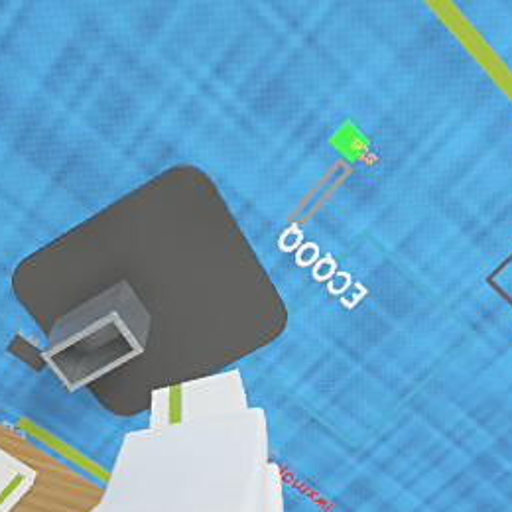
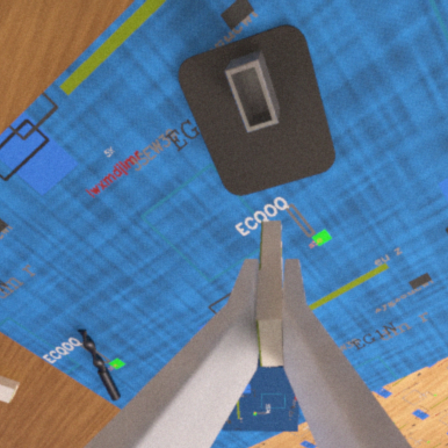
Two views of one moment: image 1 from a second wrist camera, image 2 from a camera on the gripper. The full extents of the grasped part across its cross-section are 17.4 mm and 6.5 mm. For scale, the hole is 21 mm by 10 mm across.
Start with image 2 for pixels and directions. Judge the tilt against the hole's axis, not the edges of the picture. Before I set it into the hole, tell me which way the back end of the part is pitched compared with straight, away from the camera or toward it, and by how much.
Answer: Away from the camera by 3°
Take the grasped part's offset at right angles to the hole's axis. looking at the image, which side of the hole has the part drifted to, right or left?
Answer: right
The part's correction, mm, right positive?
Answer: -15.0 mm
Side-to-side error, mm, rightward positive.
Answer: 15.0 mm
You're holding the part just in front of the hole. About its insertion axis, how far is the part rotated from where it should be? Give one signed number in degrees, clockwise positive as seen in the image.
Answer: +17°
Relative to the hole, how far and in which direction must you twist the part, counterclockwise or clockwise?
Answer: Twist it 17° counterclockwise.
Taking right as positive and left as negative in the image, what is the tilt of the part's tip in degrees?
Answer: -2°
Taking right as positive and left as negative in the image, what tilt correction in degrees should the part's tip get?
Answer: 2°
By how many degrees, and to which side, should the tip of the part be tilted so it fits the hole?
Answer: 2° to the right
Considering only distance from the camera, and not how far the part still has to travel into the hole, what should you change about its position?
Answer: Move it closer to the camera
